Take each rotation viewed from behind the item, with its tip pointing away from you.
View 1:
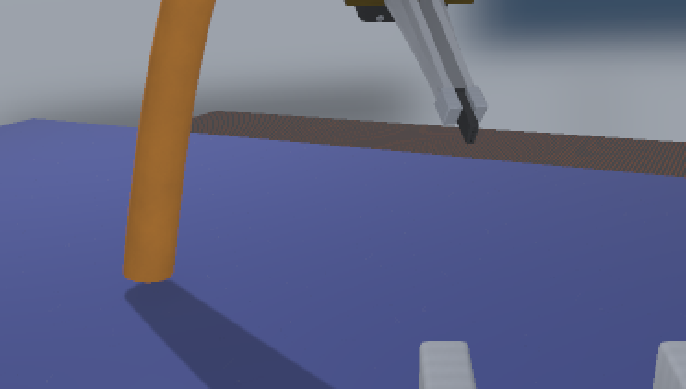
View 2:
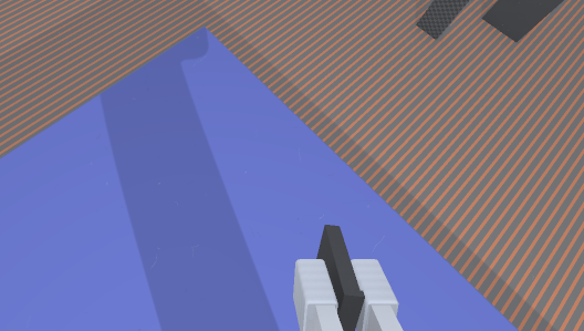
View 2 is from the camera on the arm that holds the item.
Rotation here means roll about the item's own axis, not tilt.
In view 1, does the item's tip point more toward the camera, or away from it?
toward

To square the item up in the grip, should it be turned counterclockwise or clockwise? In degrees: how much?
counterclockwise, 5.9°

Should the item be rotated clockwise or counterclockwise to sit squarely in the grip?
counterclockwise
